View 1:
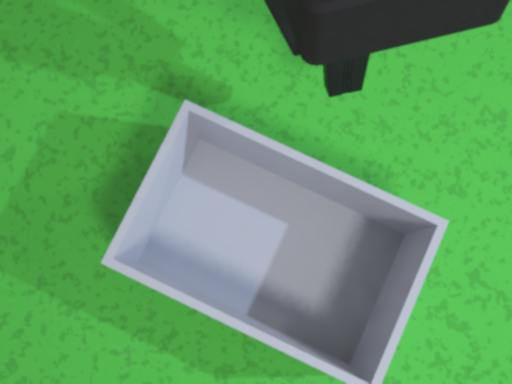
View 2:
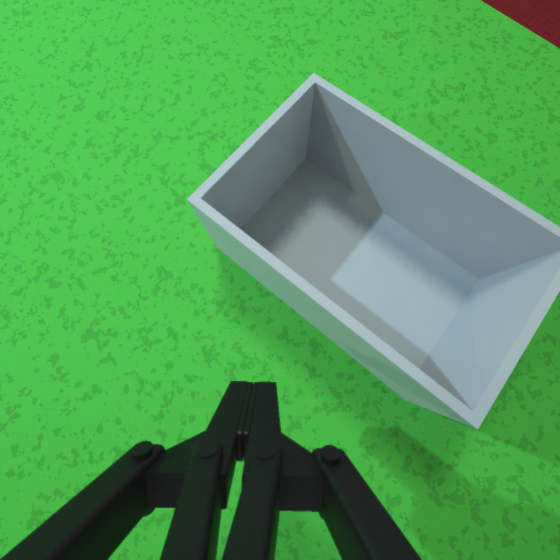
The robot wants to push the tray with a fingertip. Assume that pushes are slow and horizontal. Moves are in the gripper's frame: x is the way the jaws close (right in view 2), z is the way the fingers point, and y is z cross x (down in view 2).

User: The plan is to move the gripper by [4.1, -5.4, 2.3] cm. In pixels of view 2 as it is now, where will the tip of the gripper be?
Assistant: [357, 244]

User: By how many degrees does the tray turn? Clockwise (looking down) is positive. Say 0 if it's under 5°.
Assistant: 0

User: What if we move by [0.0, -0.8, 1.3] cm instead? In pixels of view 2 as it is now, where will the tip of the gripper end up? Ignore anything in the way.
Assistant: [256, 355]

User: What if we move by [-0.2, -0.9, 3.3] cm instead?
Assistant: [256, 337]
